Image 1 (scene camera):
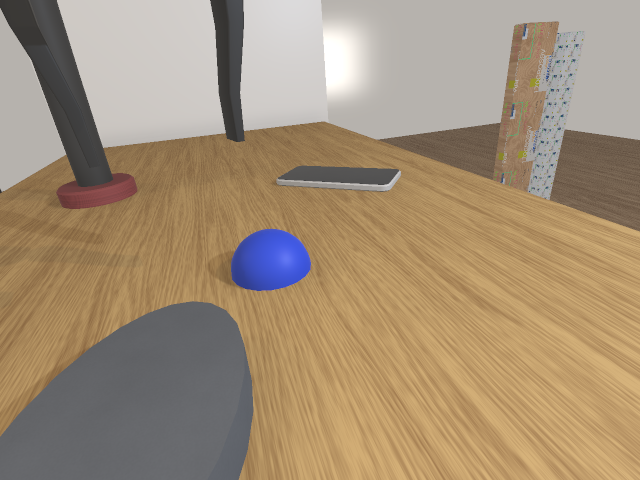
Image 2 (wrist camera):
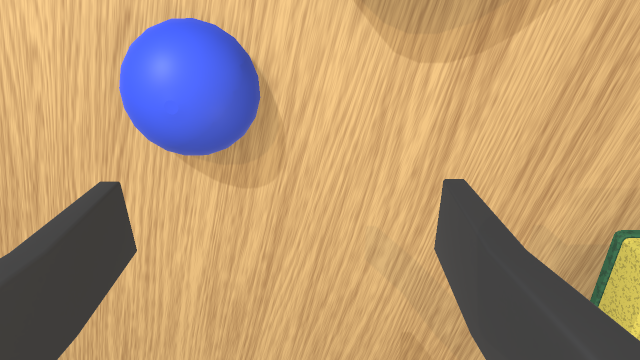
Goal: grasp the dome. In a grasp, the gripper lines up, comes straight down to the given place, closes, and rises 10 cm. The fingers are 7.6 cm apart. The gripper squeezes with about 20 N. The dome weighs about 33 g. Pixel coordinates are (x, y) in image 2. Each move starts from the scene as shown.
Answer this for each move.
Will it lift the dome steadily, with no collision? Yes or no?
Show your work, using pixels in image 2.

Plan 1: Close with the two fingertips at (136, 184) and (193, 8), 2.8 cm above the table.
Way in: clear.
The fingers overlap it by 0.2 cm from their tips.
They meet a corner or a slope.
That's too steep for friction to hold.
Answer: No

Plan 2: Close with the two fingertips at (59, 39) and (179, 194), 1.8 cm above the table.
Way in: clear.
The fingers overlap it by 0.6 cm from their tips.
They meet a corner or a slope.
That's too steep for friction to hold.
Answer: No
